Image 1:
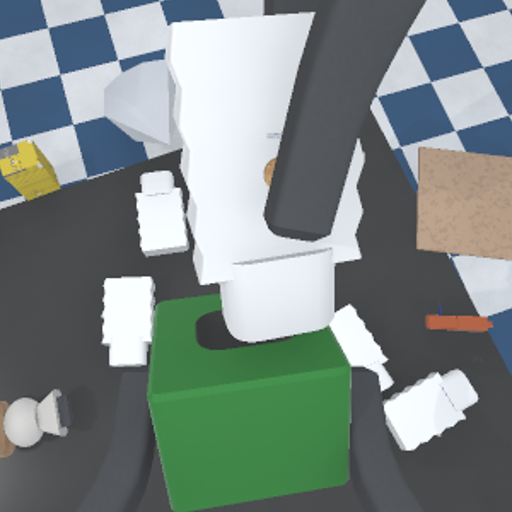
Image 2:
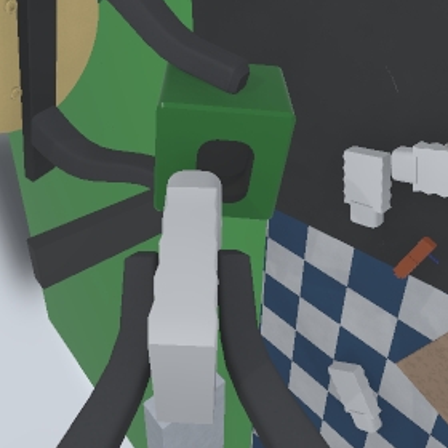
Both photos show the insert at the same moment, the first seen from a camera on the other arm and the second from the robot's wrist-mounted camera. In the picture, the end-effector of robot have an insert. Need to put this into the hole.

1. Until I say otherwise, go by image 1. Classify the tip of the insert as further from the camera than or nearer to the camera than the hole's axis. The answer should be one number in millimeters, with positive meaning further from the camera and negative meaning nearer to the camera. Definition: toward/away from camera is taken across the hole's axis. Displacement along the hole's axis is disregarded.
-6.8
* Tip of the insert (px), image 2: (194, 199)
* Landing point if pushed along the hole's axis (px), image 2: (195, 186)
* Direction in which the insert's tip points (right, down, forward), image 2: [0.06, -0.57, 0.82]
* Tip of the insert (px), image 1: (278, 317)
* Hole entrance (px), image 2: (223, 172)
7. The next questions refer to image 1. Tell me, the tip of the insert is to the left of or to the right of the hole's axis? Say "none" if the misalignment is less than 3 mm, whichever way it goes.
Right
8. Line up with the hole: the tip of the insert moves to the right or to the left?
Left
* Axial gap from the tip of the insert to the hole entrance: 5.7 mm
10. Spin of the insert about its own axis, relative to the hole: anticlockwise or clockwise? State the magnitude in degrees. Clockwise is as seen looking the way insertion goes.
5 deg anticlockwise
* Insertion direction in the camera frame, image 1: [0.07, 0.90, 0.43]
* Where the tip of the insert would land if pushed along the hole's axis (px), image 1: (279, 340)
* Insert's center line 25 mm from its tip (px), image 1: (271, 197)
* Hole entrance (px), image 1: (246, 325)
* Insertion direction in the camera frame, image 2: [0.06, -0.57, 0.82]
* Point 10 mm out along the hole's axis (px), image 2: (223, 195)
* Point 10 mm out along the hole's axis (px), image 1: (242, 285)
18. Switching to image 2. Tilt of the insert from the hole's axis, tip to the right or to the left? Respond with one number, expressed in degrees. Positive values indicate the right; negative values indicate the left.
0
